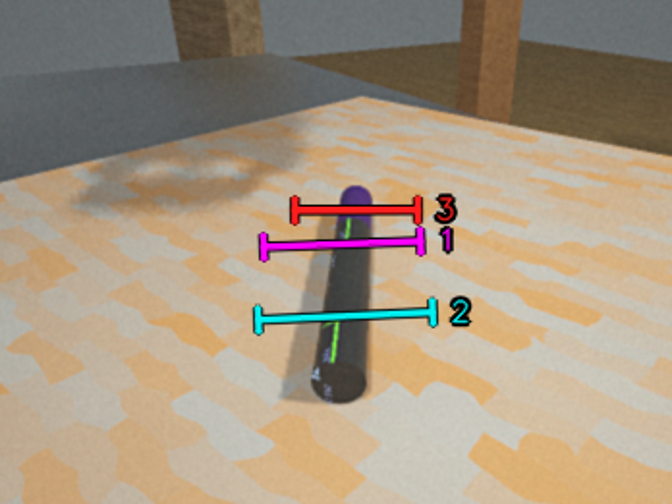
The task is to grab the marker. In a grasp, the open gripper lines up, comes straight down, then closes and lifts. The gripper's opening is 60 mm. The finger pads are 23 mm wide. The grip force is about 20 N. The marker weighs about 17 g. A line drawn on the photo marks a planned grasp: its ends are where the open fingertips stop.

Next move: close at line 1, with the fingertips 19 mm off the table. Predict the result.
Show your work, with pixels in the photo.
Open fingertips: (263, 247) and (420, 241)
Way in: clear.
Between the pads: nothing. They close 2 mm short of it.
Answer: The fingers miss it, and close on air.
